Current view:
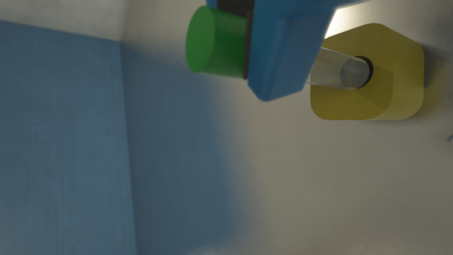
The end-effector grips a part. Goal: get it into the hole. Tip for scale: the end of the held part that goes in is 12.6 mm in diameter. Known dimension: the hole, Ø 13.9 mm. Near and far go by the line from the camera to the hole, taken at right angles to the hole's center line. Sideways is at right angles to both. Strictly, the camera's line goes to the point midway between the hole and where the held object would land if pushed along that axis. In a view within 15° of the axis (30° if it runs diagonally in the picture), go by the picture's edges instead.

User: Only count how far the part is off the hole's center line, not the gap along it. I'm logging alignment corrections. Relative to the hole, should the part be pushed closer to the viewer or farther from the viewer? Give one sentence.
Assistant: It should be pushed farther from the viewer.

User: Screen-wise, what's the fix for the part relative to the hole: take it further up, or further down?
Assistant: Take it further up on the screen.

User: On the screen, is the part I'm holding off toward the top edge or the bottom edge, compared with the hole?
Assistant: bottom
